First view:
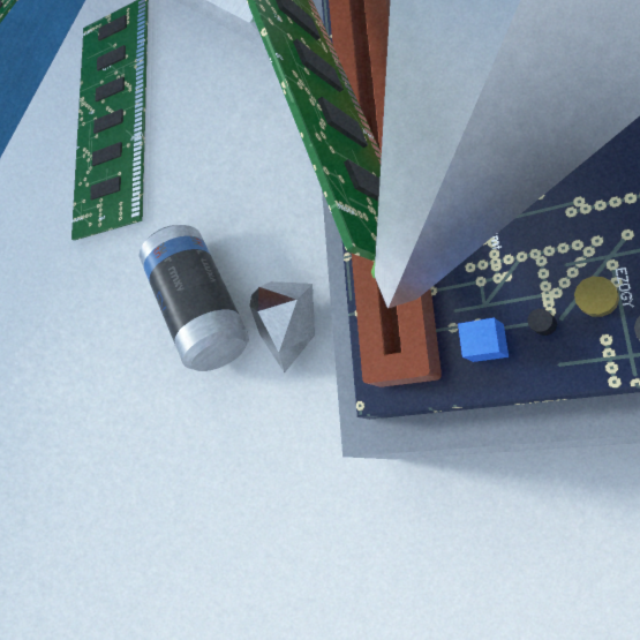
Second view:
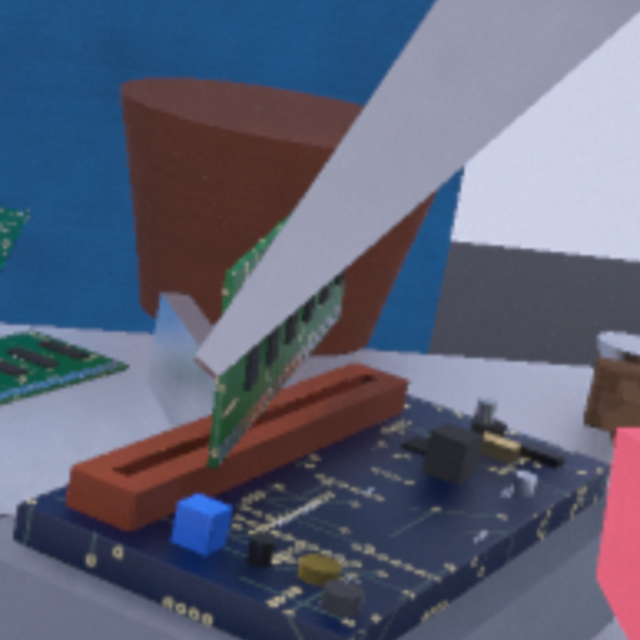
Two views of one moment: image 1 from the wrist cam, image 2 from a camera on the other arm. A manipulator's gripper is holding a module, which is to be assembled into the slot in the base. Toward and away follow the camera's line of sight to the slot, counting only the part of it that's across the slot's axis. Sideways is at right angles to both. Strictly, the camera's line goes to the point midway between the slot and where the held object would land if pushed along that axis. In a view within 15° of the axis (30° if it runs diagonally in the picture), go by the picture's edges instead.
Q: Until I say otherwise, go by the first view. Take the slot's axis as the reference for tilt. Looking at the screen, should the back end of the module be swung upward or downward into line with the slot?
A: upward

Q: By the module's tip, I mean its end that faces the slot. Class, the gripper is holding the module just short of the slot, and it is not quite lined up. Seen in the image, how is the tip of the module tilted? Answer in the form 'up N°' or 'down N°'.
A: up 5°

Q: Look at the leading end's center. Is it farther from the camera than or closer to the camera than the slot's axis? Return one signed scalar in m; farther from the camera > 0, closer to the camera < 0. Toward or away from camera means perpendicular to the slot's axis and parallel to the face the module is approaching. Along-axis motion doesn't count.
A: +0.0095

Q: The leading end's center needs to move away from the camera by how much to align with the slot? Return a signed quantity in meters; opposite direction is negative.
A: -0.0095

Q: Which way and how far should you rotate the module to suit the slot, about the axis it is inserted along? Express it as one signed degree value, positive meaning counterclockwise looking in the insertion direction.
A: -15°

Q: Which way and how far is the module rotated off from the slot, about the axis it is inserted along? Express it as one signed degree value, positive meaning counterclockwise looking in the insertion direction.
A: +15°
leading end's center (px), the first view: [349, 90]
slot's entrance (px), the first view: [370, 137]
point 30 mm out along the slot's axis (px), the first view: [303, 73]
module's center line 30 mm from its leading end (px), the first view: [274, 32]
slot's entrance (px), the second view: [260, 418]
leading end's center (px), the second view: [282, 383]
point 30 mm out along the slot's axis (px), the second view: [288, 267]
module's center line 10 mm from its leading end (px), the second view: [287, 335]
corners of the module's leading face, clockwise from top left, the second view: [330, 318], [337, 319], [220, 464], [211, 463]
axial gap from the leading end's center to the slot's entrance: 0.0047 m
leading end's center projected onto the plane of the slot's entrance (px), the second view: [277, 405]
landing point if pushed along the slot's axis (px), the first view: [358, 100]

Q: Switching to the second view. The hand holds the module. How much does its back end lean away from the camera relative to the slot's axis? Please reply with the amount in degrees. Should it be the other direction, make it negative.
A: -3

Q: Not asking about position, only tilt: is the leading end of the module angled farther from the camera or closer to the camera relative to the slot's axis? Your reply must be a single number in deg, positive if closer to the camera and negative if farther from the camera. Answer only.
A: -3

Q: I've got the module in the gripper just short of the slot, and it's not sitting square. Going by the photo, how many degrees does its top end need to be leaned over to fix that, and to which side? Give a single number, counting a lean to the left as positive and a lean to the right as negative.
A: -4°

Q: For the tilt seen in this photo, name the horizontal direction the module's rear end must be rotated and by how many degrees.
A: Right, 4°
